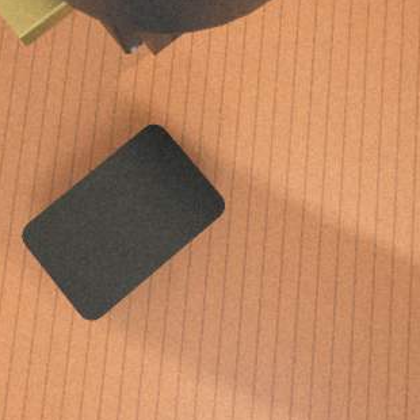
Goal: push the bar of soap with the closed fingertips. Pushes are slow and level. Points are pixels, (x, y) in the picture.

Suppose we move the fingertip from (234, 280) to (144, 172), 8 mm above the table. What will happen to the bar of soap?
It slides, and turns counterclockwise by about 40° (seen from above).
